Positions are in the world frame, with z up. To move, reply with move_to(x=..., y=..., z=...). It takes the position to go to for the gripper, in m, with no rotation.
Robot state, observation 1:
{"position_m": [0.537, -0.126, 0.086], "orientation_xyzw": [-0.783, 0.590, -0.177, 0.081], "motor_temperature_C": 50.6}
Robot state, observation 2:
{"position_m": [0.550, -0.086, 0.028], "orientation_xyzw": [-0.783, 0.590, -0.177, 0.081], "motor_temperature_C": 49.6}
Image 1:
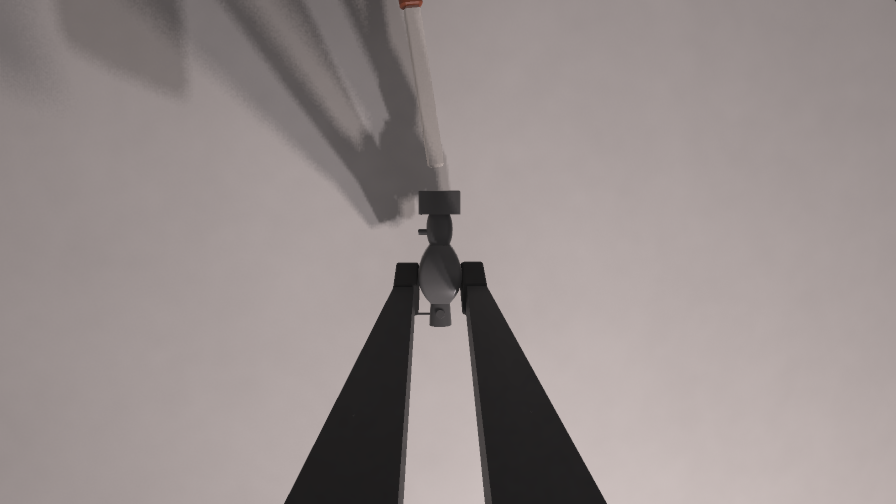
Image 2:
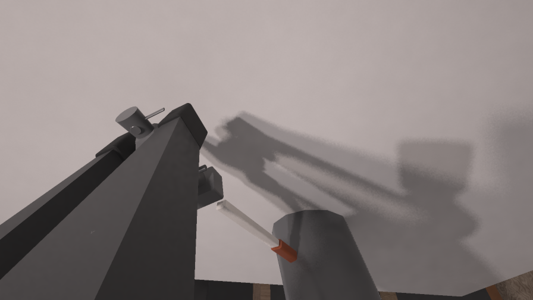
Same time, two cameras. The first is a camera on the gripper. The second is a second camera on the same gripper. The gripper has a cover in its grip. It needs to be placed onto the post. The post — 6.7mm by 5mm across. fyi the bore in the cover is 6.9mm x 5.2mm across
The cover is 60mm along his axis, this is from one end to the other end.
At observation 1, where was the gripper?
[0.537, -0.126, 0.086]

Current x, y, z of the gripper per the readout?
[0.550, -0.086, 0.028]

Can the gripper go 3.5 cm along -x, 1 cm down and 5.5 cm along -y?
move_to(x=0.515, y=-0.141, z=0.018)
